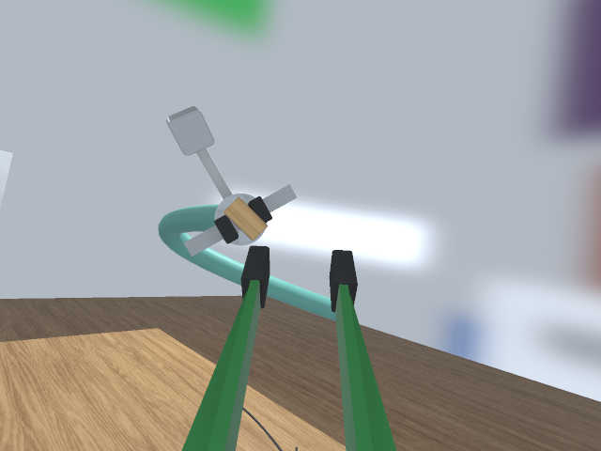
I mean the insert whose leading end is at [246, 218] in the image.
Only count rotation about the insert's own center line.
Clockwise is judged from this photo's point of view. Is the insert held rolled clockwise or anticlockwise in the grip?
anticlockwise
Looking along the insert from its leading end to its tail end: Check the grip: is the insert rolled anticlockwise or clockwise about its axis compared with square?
anticlockwise
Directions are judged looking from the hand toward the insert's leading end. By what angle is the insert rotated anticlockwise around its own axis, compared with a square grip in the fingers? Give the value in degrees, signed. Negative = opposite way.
-16
